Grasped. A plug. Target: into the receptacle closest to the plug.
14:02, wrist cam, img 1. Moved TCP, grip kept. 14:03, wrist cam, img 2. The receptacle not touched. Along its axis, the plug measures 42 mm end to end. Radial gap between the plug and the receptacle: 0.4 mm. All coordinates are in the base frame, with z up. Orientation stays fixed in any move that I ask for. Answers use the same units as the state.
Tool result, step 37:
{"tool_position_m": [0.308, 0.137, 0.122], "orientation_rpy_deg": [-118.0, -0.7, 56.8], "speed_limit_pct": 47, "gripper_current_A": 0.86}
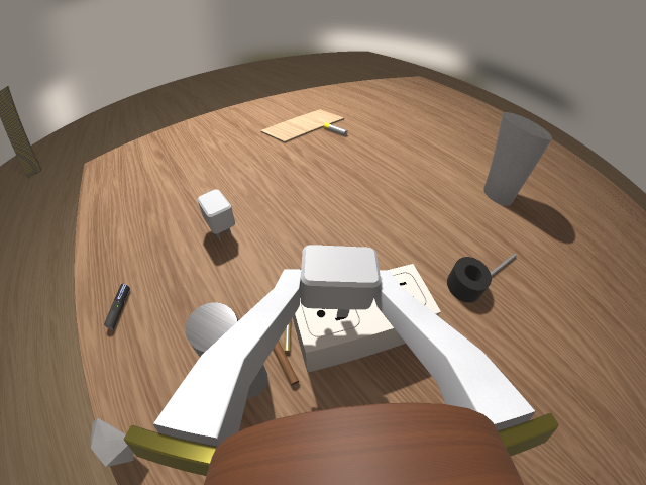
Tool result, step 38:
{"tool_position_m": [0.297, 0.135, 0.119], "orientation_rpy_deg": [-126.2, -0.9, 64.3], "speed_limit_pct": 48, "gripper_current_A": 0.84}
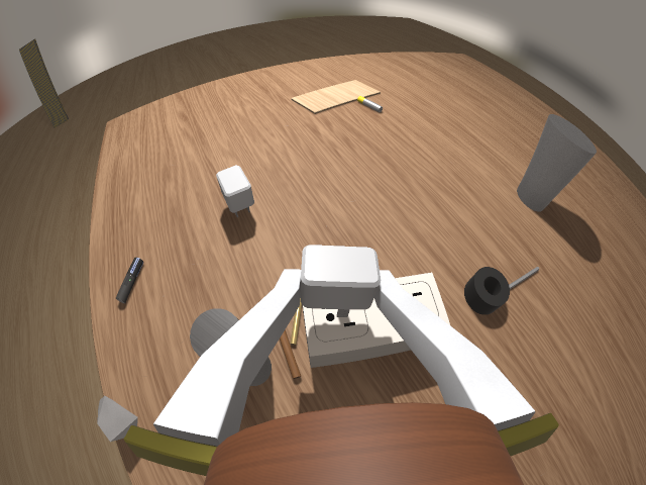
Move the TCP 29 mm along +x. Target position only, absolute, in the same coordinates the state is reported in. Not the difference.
[0.326, 0.135, 0.119]
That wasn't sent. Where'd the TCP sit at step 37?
[0.308, 0.137, 0.122]
